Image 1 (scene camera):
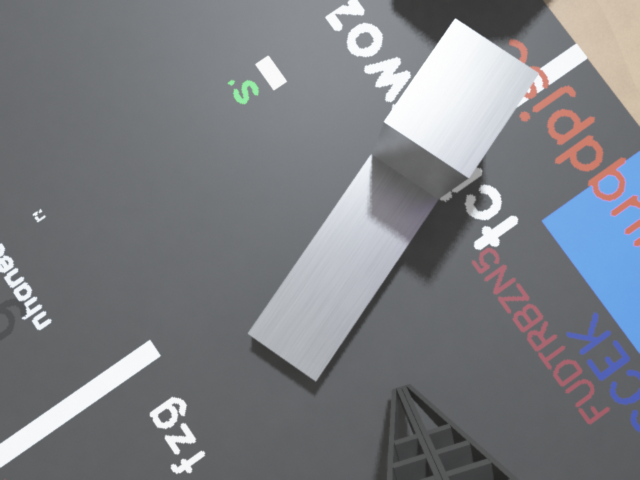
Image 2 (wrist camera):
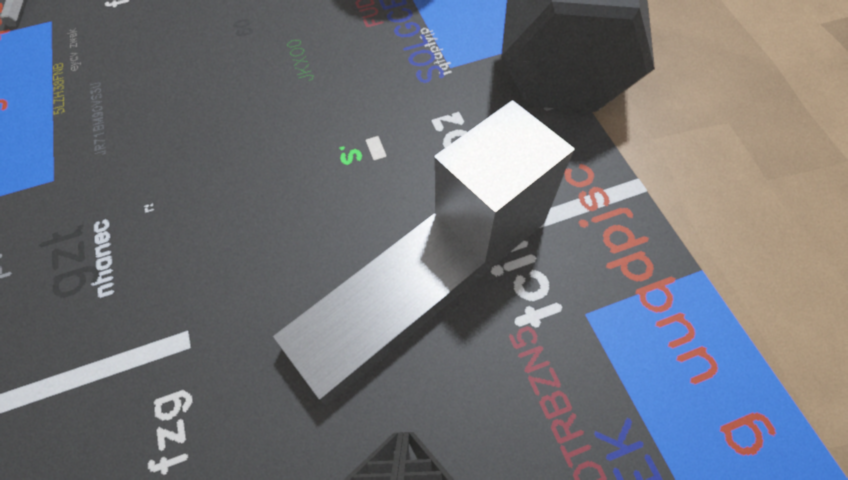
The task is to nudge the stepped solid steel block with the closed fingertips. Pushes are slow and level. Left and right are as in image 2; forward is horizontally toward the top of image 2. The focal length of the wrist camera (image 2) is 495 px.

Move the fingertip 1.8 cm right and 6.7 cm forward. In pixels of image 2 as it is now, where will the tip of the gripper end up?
(453, 257)

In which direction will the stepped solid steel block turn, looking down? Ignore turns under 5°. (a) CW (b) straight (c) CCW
a
